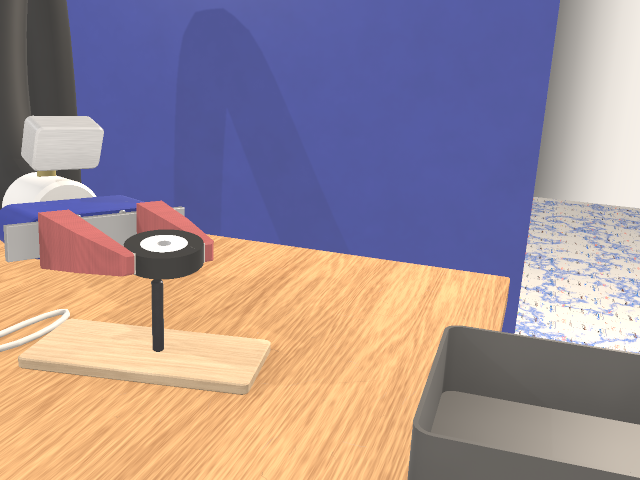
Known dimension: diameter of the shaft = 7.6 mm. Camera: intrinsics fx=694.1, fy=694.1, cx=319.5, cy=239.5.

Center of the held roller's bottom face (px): (164, 263)
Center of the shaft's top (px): (157, 280)
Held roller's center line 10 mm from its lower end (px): (164, 249)
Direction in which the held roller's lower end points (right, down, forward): [-0.05, 0.93, 0.37]
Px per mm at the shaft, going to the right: 1.6
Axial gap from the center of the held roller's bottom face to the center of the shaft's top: 14 mm
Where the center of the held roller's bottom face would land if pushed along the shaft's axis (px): (165, 284)
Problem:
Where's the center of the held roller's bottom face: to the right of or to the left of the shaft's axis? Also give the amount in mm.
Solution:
Right, 5 mm
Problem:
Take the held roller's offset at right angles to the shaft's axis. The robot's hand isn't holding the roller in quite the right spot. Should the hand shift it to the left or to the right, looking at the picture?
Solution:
It should shift it to the left.
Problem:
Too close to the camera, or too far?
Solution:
Too close.
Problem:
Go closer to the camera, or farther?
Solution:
Farther.
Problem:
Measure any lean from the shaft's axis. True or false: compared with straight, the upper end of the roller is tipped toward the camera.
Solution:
True
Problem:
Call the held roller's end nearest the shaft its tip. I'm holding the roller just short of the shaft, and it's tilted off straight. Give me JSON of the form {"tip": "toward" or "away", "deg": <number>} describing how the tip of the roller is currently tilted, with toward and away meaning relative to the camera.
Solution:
{"tip": "away", "deg": 5.4}
